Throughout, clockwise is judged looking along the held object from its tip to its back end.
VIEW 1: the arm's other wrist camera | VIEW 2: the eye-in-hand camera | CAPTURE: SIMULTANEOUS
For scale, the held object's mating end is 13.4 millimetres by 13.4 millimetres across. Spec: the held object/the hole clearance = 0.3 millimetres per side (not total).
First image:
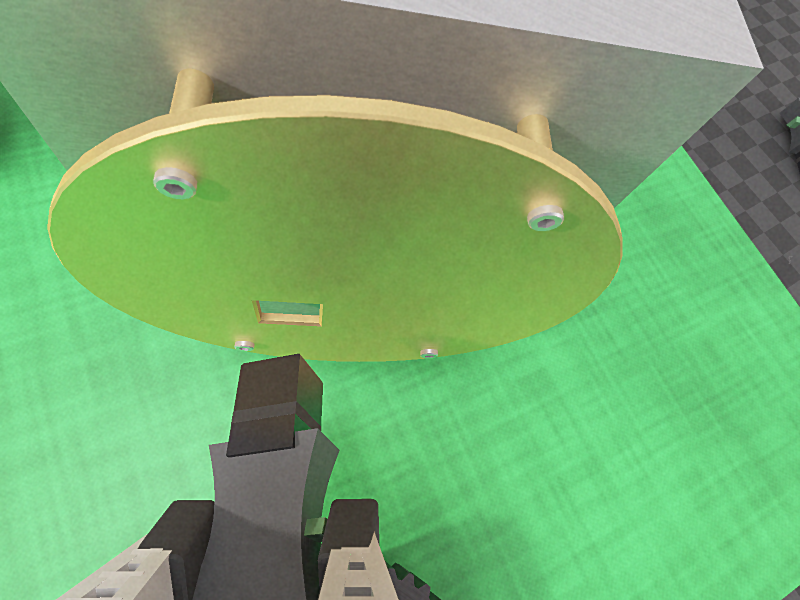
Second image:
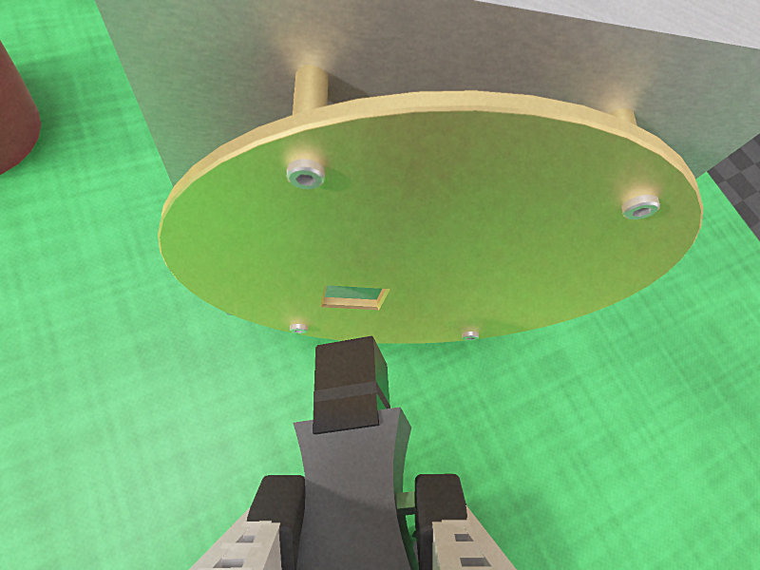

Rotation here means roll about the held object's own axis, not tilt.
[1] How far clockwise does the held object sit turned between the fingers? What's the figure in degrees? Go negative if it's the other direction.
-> 12
